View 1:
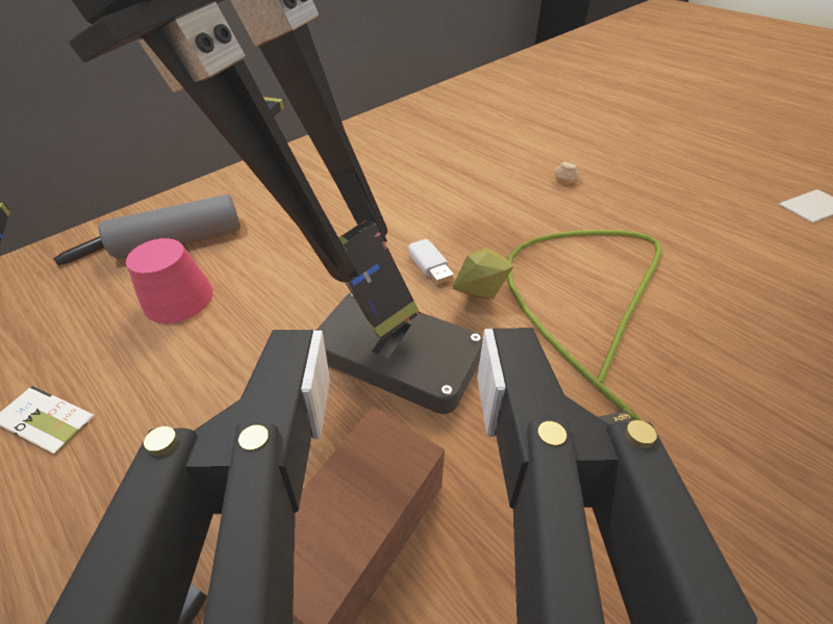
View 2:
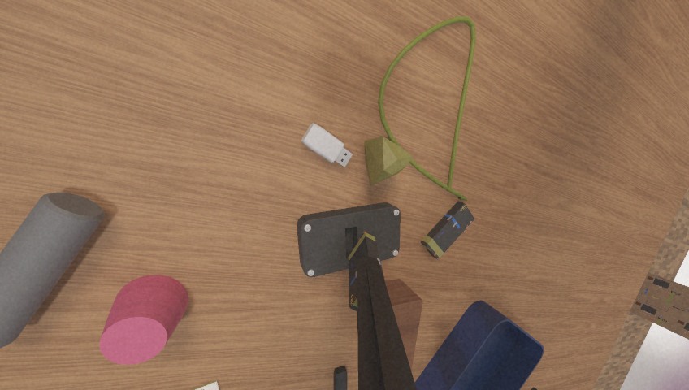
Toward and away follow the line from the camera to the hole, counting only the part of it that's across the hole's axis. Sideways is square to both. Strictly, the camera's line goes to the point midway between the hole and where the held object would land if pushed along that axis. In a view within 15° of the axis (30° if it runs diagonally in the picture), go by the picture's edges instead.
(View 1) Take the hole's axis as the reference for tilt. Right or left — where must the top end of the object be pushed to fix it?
It must be pushed to the right.
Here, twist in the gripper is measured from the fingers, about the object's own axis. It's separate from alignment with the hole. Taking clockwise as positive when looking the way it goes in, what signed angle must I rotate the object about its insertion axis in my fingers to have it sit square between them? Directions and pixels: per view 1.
-31°
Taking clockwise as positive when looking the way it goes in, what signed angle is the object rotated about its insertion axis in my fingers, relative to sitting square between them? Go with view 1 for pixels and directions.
31°
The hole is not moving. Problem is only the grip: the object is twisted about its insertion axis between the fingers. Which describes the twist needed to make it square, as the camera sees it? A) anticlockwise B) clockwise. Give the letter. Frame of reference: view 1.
A
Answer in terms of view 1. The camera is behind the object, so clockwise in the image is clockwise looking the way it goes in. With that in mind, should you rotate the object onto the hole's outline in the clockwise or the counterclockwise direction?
Rotate it in the counterclockwise direction.
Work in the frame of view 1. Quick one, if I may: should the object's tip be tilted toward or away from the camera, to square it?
Away
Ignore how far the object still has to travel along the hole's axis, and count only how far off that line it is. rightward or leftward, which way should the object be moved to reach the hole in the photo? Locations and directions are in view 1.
leftward
